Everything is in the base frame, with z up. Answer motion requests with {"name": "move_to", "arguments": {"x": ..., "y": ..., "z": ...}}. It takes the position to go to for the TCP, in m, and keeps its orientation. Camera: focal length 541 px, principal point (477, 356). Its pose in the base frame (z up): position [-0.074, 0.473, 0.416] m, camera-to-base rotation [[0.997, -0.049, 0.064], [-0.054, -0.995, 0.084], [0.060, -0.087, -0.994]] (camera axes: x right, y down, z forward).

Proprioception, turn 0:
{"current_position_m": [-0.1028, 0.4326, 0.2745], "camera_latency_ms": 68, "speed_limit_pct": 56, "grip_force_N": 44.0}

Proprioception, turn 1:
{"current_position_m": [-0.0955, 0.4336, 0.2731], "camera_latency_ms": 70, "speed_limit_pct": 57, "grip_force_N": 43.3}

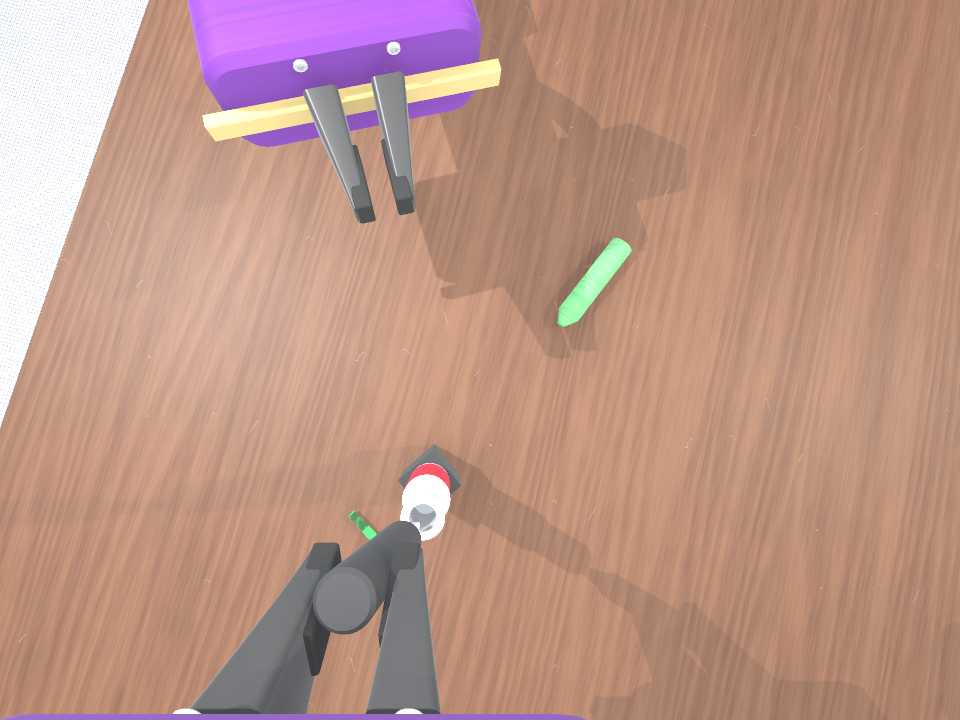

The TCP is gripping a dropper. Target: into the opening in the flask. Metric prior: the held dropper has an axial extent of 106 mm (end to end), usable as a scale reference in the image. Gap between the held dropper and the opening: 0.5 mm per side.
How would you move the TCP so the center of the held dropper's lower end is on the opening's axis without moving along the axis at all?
{"name": "move_to", "arguments": {"x": -0.0933, "y": 0.4360, "z": 0.2731}}

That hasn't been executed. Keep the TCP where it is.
{"name": "move_to", "arguments": {"x": -0.0955, "y": 0.4336, "z": 0.2731}}
